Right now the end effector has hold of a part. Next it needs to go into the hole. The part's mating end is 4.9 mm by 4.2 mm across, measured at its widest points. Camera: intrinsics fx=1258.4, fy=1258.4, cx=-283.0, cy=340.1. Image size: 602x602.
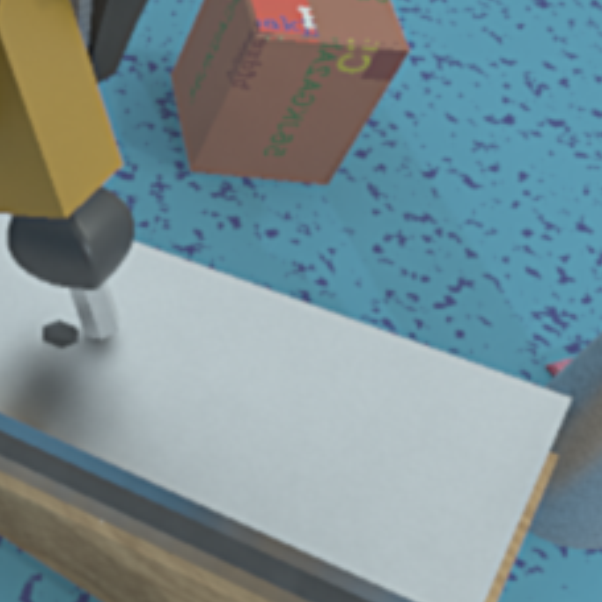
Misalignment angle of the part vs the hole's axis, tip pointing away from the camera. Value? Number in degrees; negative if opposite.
-10

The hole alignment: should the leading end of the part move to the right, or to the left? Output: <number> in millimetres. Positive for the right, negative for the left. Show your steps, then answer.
Tip at (103,328), hole at (60,334)
Gap along the axis ≈ 1.1 mm
Pushed straight in, it lands at (102,334)
Its miss has a component of 41.7 px to the right
Scale that way ≈ 8.05 px/mm
Offset = 41.7 / 8.05 = 5.2 mm
Final answer: -5.2

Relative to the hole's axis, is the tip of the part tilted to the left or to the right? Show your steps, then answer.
Tip at (103,328)
30 mm back along its center line: (30,124)
If it were straight, that would be at (132,138)
The difference has a component of 103.6 px to the left
At about 9.03 px/mm, that's 103.6 / 9.03 = 11.5 mm
Its tail end leans asin(11.5 / 30) = 23° that way, so its tip points to the right
Final answer: Right

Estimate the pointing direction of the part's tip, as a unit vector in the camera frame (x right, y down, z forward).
[0.42, 0.80, 0.43]

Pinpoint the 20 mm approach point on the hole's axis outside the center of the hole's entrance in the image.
(74,215)

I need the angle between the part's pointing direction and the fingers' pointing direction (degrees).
25°
